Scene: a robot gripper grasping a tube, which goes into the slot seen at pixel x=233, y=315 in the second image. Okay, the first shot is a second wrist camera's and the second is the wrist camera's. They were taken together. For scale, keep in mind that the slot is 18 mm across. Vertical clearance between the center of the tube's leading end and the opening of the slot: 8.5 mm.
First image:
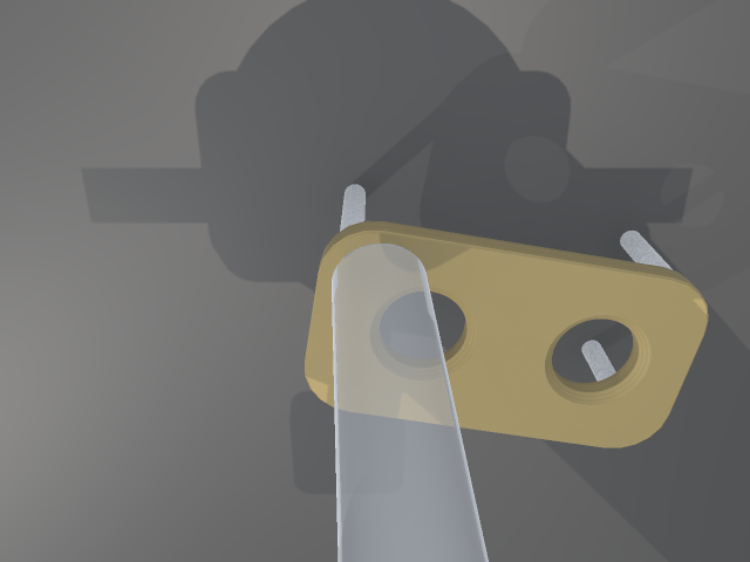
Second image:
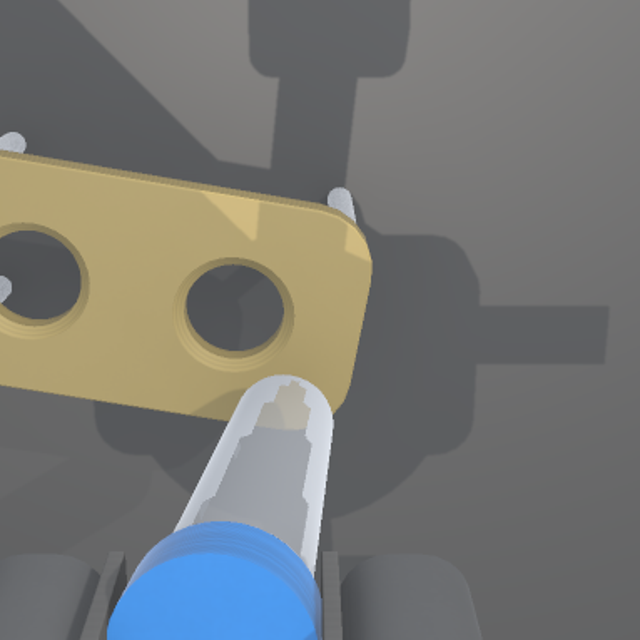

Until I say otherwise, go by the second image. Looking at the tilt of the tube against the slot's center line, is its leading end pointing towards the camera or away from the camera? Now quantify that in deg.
Away, 10°
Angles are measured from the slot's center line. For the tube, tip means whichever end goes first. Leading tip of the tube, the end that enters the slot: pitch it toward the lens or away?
Toward the lens
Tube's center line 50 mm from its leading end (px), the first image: (407, 519)
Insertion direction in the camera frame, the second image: [0.00, -0.27, 0.96]
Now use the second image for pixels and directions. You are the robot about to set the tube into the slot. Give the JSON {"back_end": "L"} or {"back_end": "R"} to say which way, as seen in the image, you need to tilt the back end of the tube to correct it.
{"back_end": "R"}
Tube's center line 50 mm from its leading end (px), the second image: (249, 536)
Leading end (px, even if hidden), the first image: (378, 280)
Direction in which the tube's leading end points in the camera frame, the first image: [-0.07, -0.59, 0.81]
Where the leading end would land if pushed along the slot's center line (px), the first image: (378, 260)
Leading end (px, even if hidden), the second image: (284, 421)
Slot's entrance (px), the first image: (423, 335)
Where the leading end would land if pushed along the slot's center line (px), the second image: (285, 400)
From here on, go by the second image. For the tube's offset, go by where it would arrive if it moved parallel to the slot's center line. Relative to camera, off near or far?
Far
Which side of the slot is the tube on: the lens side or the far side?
the far side
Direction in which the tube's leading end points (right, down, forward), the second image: [0.07, -0.10, 0.99]
